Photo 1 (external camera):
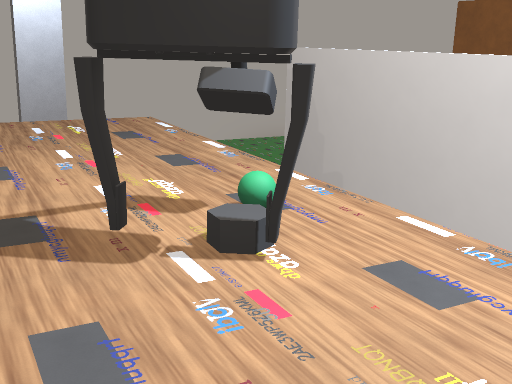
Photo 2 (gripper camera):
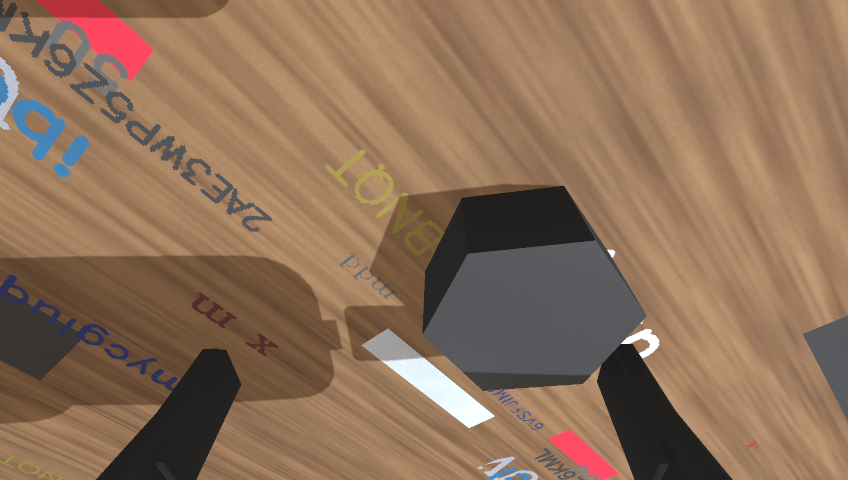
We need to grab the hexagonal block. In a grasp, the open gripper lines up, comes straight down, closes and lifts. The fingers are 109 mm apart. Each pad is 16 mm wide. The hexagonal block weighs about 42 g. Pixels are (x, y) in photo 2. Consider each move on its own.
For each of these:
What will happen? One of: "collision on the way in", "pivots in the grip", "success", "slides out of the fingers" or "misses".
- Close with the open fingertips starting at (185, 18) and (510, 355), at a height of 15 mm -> collision on the way in
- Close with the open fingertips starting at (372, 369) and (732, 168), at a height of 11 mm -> success
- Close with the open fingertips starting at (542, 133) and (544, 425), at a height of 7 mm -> success
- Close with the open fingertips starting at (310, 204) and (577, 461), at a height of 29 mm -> misses
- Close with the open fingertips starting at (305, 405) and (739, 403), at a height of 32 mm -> misses
